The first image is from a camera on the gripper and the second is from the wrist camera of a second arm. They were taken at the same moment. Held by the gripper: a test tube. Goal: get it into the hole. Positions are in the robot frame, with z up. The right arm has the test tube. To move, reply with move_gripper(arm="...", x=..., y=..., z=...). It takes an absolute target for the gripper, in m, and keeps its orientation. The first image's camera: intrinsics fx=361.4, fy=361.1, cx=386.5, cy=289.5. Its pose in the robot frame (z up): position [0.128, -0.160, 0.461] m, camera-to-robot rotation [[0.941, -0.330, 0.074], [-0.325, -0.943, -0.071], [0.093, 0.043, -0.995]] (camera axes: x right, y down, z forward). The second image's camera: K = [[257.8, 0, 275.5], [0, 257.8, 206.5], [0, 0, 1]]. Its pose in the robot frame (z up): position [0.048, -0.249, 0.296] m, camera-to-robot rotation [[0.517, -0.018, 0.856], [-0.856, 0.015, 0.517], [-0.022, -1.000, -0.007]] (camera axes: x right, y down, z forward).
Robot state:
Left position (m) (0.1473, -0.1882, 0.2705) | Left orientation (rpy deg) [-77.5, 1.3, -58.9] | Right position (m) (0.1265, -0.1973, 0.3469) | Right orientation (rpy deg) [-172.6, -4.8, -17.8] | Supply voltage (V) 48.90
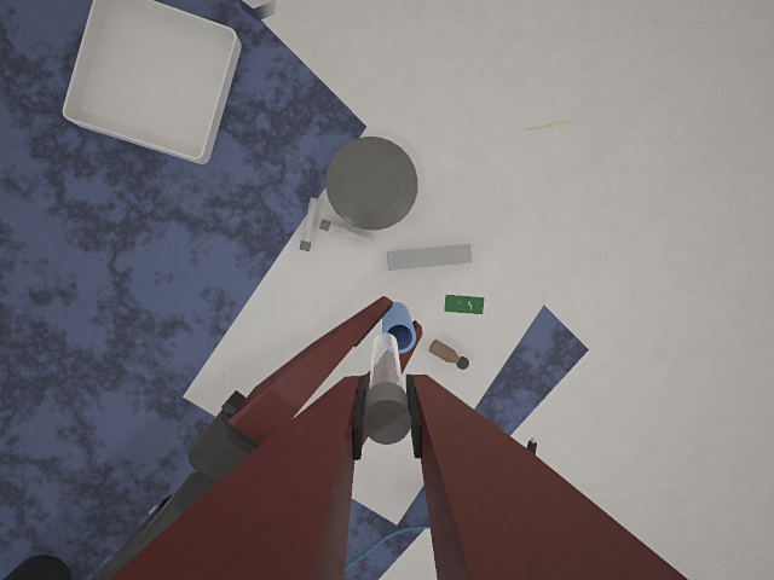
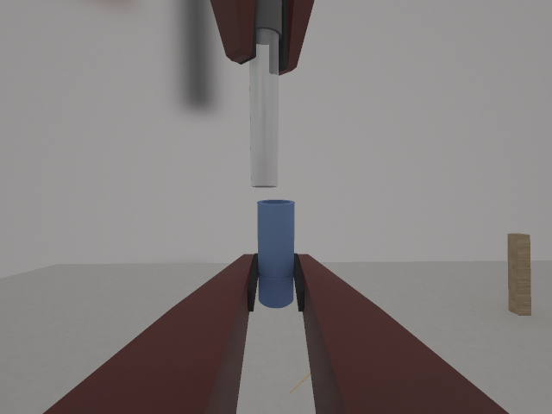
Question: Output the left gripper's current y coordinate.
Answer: -0.1882 m

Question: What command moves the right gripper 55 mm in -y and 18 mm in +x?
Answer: move_gripper(arm="right", x=0.1445, y=-0.2523, z=0.3469)

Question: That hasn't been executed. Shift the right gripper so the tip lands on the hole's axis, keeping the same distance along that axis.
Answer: move_gripper(arm="right", x=0.1329, y=-0.1986, z=0.3475)
